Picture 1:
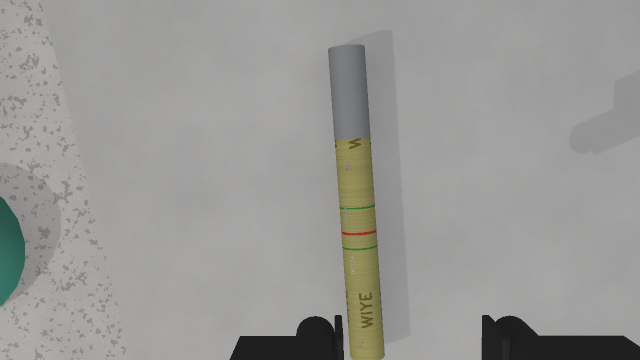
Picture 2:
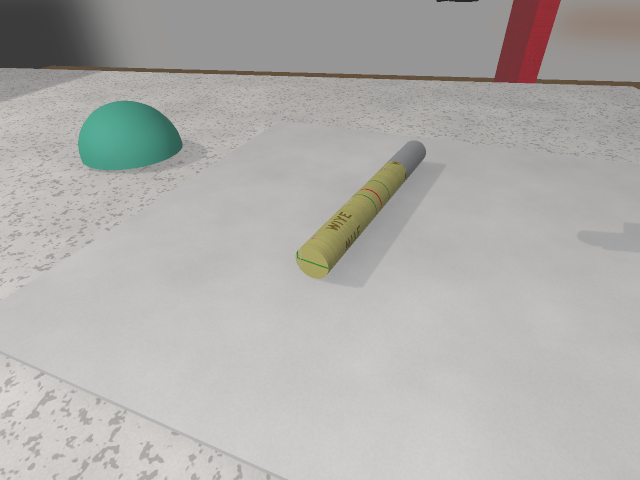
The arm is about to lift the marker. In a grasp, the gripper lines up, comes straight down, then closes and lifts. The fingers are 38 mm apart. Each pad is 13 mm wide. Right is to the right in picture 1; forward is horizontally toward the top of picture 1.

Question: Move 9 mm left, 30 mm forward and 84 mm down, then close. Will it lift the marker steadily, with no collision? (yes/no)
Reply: no

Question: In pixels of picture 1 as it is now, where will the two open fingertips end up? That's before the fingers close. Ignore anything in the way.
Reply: (316, 194) and (403, 193)

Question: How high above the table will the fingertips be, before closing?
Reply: 16 mm

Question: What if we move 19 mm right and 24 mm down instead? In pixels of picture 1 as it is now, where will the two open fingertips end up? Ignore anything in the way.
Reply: (397, 307) and (516, 307)

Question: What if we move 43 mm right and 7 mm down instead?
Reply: (492, 328) and (625, 327)

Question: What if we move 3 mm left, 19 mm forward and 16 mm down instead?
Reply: (329, 253) and (455, 253)
